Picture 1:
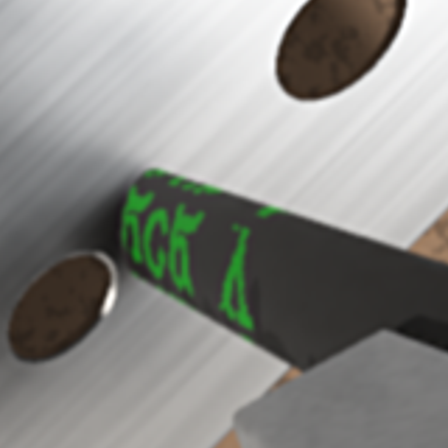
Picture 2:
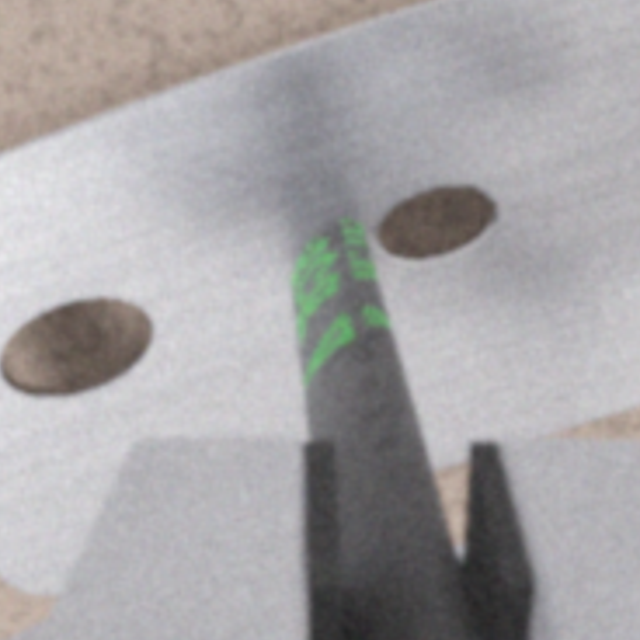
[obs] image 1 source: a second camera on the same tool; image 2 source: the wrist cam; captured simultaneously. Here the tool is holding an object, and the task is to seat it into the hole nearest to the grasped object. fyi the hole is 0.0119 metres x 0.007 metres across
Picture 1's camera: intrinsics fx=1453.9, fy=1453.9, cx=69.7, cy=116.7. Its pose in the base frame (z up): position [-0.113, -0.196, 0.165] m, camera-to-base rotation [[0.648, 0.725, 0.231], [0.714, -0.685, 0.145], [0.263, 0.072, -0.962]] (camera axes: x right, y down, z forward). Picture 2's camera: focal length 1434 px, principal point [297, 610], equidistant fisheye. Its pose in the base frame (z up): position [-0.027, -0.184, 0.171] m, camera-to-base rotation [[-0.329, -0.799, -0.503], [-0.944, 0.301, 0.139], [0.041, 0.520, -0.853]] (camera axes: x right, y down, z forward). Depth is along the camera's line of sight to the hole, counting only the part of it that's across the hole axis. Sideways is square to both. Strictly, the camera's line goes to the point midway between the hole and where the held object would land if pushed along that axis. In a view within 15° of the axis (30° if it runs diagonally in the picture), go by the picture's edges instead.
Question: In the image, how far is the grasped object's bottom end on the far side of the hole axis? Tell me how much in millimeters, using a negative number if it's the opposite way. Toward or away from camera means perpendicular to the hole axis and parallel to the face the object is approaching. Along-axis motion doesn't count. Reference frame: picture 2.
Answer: 0

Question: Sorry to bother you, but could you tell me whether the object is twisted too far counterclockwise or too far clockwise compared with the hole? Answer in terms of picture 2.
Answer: Counterclockwise

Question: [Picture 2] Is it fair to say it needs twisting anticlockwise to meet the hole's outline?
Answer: No
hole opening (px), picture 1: [61, 307]
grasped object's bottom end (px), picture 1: [148, 223]
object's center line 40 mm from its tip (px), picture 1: [338, 308]
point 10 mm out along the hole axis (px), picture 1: [91, 330]
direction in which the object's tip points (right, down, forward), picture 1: [-0.26, -0.07, 0.96]
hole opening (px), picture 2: [436, 224]
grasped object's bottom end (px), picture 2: [327, 263]
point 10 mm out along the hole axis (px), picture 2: [450, 254]
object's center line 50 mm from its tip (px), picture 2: [373, 494]
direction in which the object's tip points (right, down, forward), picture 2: [-0.04, -0.52, 0.85]
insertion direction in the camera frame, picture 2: [-0.04, -0.52, 0.85]
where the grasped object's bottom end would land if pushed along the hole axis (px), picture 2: [327, 261]
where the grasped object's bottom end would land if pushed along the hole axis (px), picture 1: [146, 222]

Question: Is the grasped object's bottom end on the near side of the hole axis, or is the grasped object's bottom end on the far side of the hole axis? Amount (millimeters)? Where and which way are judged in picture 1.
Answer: far side, 3 mm
